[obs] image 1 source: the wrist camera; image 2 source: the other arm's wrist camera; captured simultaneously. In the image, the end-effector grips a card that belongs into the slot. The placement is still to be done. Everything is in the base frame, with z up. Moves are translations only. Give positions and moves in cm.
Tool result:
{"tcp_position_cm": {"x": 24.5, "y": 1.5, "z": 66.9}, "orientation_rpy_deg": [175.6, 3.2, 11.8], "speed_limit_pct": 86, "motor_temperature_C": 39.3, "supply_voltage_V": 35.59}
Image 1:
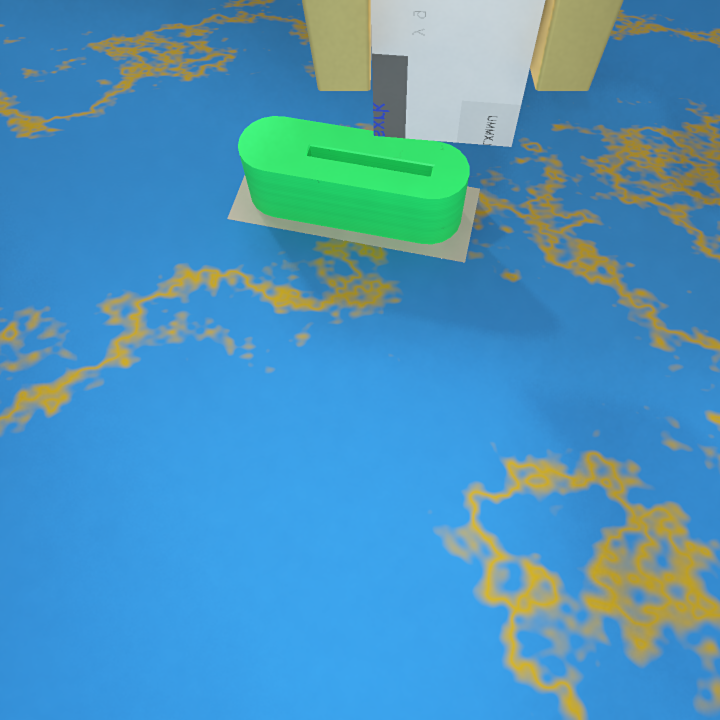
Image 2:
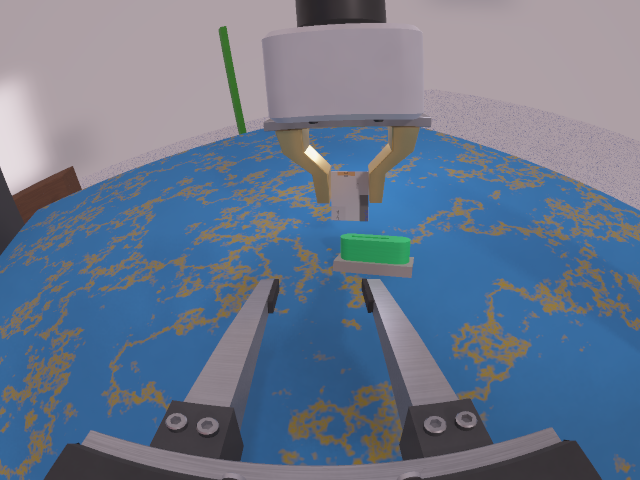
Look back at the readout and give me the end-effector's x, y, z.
{"x": 24.5, "y": 1.5, "z": 66.9}
